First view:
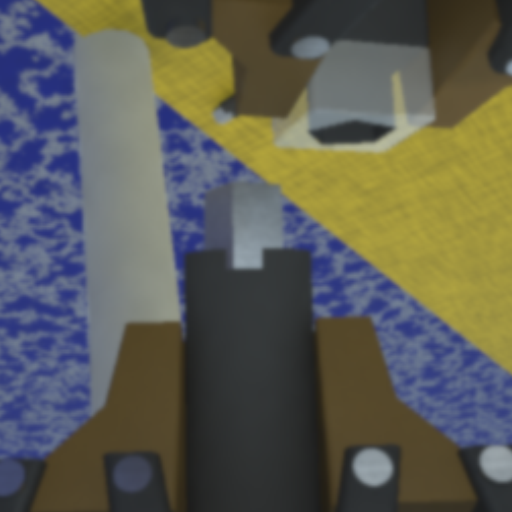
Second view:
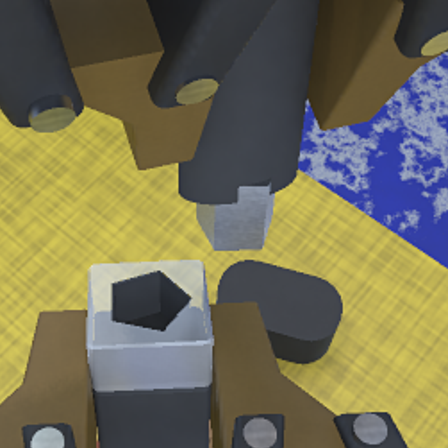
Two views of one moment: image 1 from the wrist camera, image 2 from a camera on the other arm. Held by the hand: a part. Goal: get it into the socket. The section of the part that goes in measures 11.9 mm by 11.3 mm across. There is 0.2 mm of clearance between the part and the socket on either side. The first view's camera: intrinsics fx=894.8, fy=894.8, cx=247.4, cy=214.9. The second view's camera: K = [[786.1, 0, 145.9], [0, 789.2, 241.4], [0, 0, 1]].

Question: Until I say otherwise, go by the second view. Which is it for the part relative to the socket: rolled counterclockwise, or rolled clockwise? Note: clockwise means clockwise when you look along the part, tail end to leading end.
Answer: Counterclockwise

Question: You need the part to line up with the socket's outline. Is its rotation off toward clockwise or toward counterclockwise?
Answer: It's off toward counterclockwise.
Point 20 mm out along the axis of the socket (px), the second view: [143, 199]
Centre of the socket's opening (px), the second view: [147, 300]
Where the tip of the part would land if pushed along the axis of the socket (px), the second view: [233, 263]
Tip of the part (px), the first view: [246, 190]
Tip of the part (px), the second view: [235, 229]
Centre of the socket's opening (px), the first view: [350, 133]

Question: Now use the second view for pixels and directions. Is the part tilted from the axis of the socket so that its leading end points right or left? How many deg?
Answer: 0.4° left
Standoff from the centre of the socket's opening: 0.73 cm
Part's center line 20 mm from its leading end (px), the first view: [249, 326]
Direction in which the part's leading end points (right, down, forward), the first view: [-0.02, -0.98, 0.20]

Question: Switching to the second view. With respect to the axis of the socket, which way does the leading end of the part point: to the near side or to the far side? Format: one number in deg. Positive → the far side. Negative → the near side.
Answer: 0.2
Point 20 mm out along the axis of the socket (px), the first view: [358, 269]

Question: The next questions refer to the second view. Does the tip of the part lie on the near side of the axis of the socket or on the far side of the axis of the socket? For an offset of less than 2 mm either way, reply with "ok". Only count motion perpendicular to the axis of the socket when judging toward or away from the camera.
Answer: Far side

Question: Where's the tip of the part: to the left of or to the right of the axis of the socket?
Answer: Right

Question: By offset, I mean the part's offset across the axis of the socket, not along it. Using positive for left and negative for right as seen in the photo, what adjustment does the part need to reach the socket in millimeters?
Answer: +13.4 mm
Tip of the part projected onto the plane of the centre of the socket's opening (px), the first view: [244, 142]
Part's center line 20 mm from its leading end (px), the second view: [242, 120]

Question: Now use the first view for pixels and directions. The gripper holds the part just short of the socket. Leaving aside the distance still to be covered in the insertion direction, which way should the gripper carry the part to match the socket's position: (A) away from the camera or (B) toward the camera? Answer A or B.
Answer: B

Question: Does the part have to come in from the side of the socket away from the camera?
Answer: Yes
